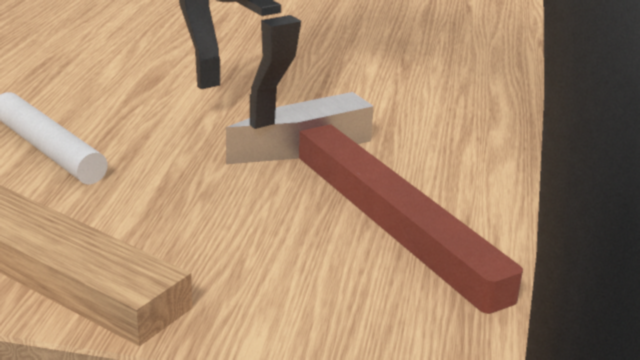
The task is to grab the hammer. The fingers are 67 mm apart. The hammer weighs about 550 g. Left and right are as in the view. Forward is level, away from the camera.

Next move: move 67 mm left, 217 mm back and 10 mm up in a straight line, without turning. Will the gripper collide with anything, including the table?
No.
